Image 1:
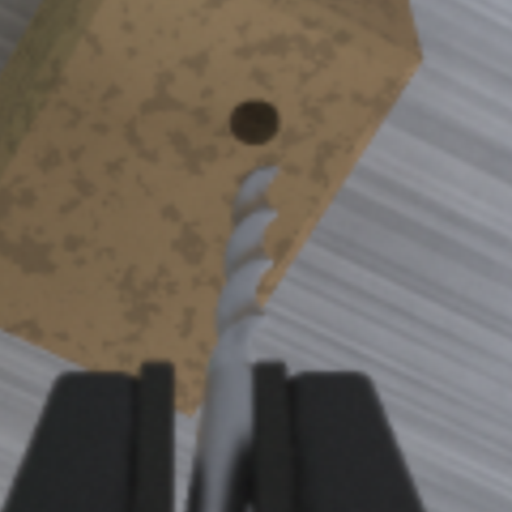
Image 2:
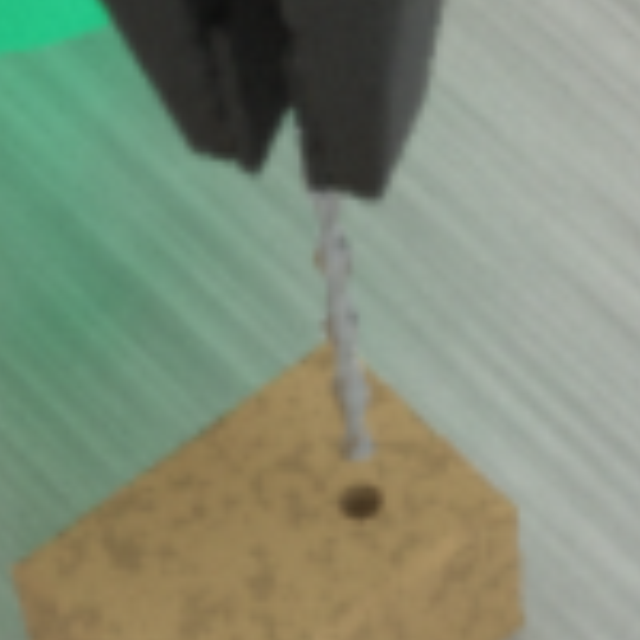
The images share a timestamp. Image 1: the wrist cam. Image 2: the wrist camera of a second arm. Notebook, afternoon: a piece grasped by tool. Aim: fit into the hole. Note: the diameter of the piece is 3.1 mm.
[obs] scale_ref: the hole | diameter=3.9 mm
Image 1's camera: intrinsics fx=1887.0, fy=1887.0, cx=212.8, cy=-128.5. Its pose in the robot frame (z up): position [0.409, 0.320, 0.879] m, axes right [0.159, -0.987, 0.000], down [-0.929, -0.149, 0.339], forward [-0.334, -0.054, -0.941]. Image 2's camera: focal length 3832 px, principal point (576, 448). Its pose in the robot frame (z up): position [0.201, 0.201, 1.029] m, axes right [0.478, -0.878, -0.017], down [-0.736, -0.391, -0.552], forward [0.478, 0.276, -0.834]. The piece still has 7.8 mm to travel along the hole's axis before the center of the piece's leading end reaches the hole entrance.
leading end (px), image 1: (259, 176)
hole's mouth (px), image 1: (254, 122)
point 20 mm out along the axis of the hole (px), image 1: (261, 266)
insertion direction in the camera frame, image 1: [0.00, -0.34, 0.94]
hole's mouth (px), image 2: (361, 501)
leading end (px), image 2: (356, 453)
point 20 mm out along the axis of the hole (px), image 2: (345, 368)
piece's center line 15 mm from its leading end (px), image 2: (340, 330)
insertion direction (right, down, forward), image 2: [0.02, 0.55, 0.83]
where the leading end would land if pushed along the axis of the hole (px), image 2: (361, 504)
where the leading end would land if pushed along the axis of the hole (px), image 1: (256, 125)

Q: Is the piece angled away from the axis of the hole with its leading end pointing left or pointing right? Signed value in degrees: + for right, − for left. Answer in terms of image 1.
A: 4

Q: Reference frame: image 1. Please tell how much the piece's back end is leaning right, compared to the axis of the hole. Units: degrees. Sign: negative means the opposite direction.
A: -4

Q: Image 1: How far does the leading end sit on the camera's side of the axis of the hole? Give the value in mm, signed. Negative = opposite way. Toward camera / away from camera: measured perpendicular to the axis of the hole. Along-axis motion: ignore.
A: 0

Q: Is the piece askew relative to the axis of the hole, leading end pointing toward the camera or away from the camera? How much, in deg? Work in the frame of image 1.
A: 8 degrees away

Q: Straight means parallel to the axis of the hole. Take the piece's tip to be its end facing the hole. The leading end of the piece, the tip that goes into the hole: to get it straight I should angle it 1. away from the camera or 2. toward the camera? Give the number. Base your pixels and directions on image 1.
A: 2

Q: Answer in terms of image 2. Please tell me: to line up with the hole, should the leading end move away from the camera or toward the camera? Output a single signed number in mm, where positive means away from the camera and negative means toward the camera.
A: 0

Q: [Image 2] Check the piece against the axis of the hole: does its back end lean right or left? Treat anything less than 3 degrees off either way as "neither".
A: neither
